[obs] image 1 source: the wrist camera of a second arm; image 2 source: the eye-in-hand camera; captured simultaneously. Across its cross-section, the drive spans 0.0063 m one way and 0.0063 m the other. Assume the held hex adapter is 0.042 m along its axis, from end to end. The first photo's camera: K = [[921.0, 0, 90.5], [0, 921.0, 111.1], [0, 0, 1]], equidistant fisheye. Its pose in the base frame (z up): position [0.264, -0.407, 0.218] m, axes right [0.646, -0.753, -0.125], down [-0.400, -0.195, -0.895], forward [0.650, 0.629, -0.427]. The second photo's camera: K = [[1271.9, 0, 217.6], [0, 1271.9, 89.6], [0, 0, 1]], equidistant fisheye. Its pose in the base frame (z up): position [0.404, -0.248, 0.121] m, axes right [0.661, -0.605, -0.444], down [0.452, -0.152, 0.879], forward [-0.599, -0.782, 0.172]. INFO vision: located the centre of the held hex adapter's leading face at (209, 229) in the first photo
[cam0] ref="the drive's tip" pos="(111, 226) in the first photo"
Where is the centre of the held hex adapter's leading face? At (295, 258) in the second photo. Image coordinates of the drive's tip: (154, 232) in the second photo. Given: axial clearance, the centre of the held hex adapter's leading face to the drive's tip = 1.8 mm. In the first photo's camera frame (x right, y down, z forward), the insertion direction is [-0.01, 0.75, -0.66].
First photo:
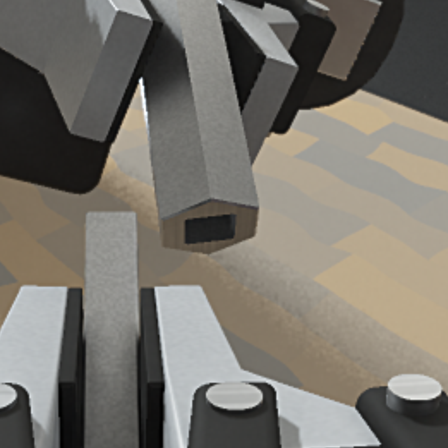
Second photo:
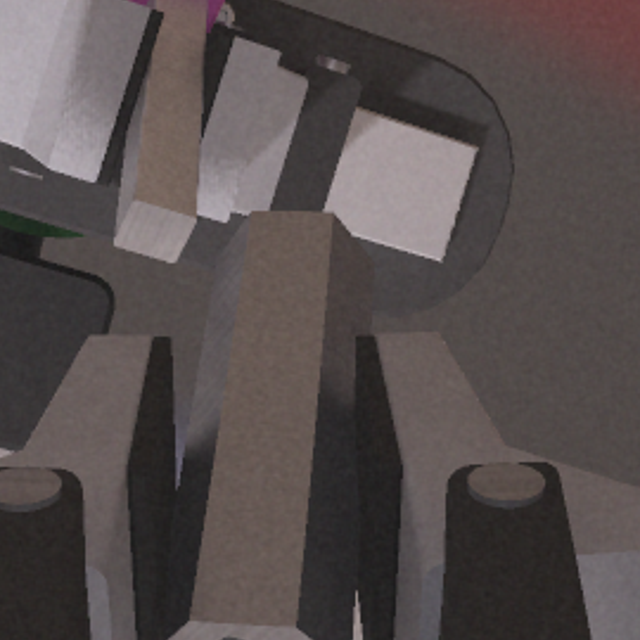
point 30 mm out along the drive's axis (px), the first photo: (111, 55)
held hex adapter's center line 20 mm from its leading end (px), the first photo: (189, 107)
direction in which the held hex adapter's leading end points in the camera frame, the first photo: [0.07, 0.79, -0.60]
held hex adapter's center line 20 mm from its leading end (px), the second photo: (276, 430)
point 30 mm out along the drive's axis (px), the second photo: (133, 493)
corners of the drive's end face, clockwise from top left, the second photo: (133, 199), (198, 218), (174, 263), (112, 245)
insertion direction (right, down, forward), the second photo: [0.02, -0.59, 0.80]
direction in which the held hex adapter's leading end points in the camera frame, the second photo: [0.12, -0.62, 0.78]
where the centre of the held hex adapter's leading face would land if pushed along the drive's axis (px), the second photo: (295, 244)
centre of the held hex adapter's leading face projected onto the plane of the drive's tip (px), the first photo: (210, 241)

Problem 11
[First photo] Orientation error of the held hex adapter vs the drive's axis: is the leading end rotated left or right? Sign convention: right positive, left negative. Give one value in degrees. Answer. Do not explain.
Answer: +4

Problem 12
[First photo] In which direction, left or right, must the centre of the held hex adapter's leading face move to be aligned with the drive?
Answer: left

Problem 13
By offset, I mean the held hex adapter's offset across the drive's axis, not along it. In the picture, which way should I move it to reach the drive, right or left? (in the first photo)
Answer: left

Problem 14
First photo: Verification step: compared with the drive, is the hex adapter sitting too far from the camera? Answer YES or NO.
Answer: YES

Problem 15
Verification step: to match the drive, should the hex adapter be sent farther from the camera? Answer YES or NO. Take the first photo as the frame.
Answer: NO

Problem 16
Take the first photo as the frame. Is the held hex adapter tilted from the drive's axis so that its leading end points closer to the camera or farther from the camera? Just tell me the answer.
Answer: farther

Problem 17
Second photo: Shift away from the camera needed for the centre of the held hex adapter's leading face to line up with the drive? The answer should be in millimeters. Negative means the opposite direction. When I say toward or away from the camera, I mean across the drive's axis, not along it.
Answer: -1.2
